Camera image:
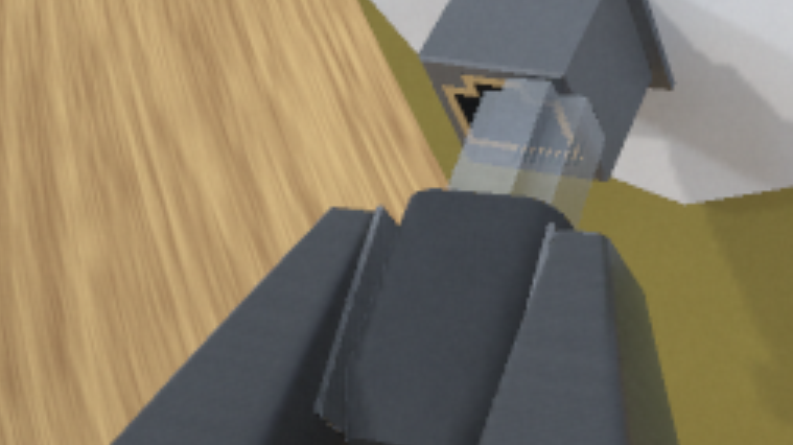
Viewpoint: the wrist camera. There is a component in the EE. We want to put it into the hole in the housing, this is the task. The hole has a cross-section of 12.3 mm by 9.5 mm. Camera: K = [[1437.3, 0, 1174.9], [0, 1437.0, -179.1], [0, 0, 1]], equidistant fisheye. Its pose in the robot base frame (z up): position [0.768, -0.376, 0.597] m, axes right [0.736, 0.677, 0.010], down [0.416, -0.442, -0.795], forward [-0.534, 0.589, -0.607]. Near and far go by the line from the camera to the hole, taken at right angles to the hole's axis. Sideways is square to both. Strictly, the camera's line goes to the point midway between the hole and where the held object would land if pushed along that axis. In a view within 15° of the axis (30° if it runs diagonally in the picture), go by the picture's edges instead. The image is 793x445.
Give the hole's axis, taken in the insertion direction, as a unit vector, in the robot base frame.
[-0.62, 0.78, 0.00]

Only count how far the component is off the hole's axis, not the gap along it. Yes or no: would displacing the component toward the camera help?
No

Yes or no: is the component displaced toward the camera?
Yes

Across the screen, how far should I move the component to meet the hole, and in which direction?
2.8 mm to the left

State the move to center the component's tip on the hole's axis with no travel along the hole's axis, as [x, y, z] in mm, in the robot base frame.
[-4.9, -3.9, -4.5]

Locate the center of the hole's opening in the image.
(512, 122)

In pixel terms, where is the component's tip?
(545, 113)

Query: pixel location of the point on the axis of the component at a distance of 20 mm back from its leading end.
(489, 276)

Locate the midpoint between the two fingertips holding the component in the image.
(486, 244)

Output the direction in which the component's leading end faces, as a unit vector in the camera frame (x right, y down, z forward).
[0.00, -0.63, 0.77]

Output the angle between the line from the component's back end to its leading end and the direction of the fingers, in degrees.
6

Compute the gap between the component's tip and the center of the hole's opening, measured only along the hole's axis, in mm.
1.6

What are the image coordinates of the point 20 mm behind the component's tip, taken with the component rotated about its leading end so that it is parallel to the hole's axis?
(473, 269)

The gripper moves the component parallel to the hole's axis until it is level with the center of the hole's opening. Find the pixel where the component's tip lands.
(551, 101)
